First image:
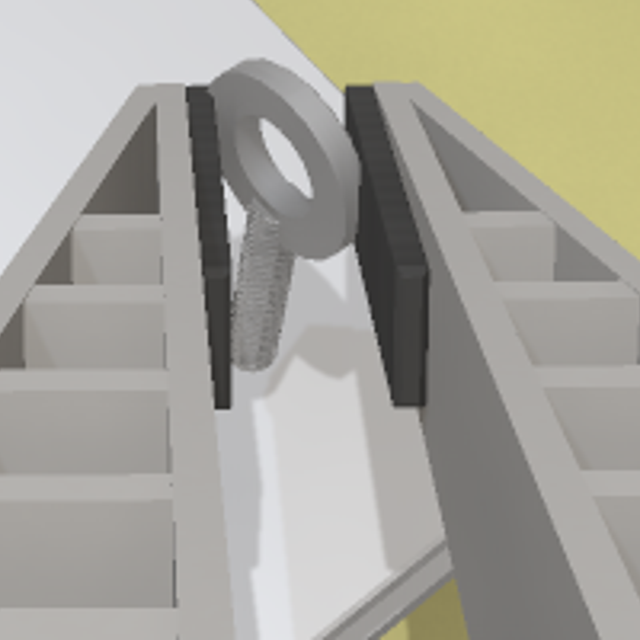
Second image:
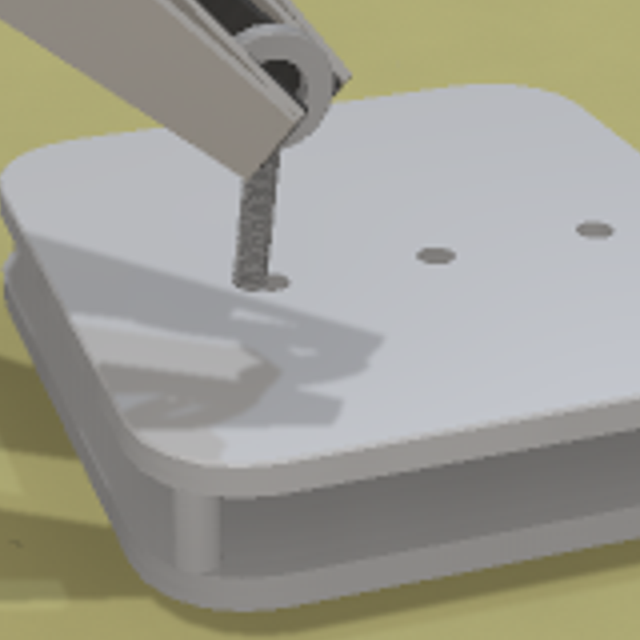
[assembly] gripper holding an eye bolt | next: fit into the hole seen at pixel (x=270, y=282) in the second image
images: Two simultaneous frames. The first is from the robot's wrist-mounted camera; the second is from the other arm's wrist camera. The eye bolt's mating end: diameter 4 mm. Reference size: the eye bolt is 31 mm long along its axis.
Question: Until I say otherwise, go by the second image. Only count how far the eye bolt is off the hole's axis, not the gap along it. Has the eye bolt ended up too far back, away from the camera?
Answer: No
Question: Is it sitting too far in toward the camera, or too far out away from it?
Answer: Too far in toward the camera
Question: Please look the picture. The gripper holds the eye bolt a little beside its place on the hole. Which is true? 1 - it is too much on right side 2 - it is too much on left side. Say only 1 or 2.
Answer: 2
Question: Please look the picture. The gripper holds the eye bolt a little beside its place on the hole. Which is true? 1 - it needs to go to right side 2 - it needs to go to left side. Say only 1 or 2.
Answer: 1
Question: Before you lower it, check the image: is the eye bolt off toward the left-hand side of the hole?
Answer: Yes
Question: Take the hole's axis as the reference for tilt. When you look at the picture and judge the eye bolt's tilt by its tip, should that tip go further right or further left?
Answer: The tip should go further right.
